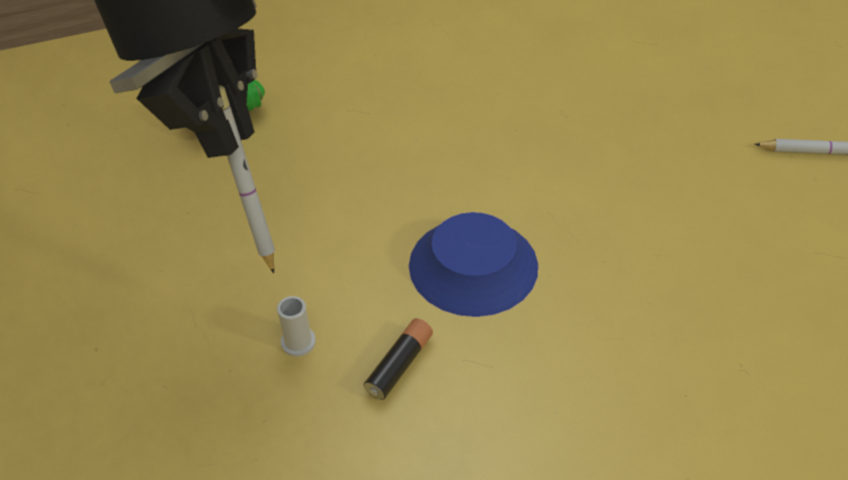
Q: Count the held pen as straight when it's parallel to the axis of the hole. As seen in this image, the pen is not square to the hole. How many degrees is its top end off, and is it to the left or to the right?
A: 5 degrees, to the left
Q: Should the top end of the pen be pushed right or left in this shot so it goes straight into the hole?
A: Right.
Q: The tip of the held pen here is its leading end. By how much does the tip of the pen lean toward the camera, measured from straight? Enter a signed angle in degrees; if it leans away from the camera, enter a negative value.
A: 20°
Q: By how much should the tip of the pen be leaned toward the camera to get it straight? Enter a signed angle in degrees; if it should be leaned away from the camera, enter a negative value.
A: -20°
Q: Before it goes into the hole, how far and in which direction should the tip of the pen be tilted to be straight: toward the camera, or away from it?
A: 20° away from the camera
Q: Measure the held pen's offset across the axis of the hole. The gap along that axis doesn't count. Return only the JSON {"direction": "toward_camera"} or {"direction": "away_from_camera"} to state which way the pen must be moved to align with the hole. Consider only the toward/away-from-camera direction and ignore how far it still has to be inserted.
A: {"direction": "toward_camera"}
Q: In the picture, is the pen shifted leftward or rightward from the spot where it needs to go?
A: It's shifted leftward.
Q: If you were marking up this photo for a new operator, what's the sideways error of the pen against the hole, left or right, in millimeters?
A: Left, 5 mm
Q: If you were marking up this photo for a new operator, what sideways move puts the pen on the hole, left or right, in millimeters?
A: Right, 5 mm
